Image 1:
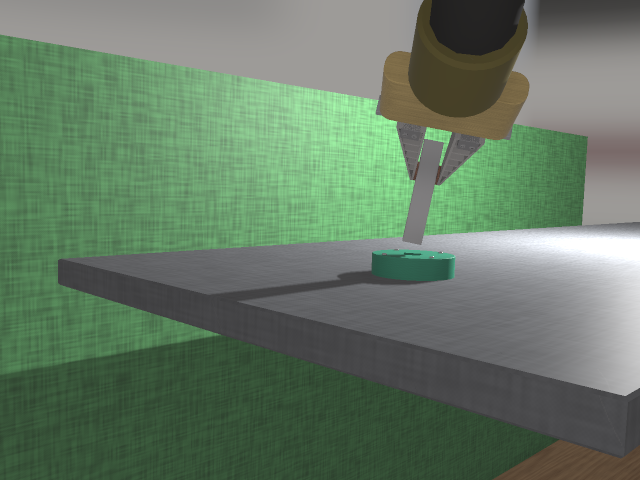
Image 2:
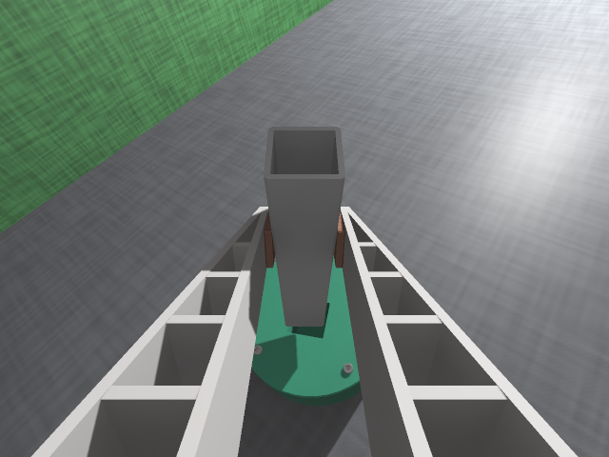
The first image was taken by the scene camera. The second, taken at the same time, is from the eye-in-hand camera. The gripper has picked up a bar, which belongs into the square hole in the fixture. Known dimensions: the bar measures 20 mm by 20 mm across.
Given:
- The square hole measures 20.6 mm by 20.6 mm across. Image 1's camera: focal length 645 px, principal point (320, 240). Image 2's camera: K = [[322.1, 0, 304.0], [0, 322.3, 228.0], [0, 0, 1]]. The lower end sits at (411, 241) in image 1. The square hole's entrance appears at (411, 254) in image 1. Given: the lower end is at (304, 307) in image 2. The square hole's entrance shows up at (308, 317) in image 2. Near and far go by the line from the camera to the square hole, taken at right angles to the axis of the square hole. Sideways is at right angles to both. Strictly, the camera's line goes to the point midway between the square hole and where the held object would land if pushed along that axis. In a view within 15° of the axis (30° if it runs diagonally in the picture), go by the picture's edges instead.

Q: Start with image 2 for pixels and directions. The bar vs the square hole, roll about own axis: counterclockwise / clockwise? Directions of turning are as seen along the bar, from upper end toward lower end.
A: Counterclockwise
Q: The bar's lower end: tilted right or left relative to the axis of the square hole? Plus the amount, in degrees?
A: 8.1° left
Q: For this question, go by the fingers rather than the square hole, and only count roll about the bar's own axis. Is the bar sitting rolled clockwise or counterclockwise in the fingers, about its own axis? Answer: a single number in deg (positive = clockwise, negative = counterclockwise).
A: 0.0
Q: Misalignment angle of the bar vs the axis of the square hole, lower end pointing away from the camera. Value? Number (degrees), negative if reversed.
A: 6.1
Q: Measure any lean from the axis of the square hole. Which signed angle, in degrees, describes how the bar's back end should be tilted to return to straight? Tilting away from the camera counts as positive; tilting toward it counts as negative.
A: +6.1°
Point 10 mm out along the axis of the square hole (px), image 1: (411, 244)
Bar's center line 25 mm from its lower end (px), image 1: (416, 218)
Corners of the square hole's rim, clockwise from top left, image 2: (295, 298), (330, 303), (322, 338), (286, 332)
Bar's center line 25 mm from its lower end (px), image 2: (304, 287)
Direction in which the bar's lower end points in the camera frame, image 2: [0.00, 0.58, 0.81]
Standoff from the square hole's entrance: 1.30 cm
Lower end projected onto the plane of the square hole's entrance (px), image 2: (308, 317)
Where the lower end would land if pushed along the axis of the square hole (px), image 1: (411, 254)
